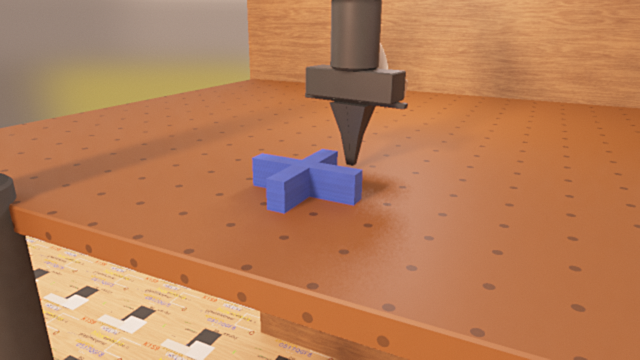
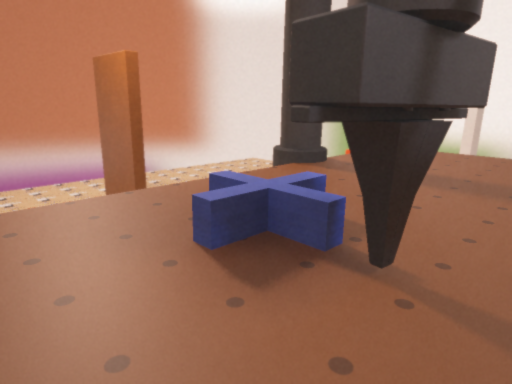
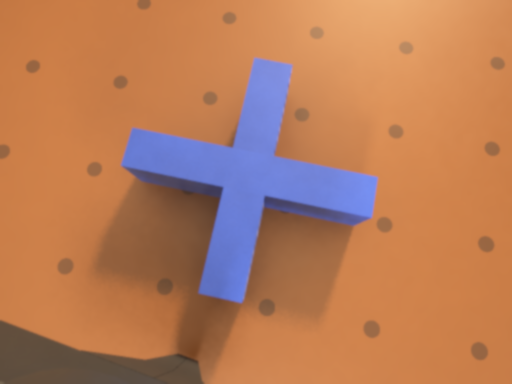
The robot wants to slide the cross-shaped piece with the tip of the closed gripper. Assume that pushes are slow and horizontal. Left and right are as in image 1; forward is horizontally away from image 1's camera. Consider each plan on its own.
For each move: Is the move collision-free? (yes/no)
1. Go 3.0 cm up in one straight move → yes
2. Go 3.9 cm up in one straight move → yes
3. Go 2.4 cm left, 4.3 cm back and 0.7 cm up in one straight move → no
